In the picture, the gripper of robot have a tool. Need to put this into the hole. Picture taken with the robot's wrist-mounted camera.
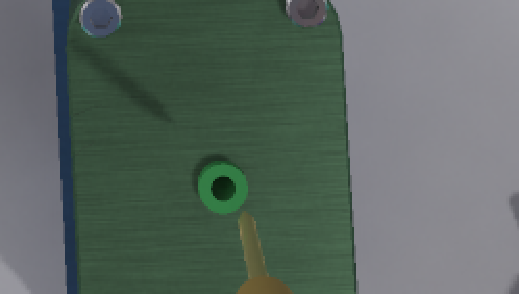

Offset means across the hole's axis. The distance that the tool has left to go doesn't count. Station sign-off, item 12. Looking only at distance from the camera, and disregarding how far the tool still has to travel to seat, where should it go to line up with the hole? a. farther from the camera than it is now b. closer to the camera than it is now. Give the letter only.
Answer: a
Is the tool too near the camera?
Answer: Yes
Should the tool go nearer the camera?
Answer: No
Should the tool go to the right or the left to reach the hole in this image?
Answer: The left
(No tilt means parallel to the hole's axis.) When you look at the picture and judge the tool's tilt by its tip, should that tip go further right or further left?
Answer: The tip should go further left.
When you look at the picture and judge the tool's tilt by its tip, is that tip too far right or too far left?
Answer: The tip is too far right.
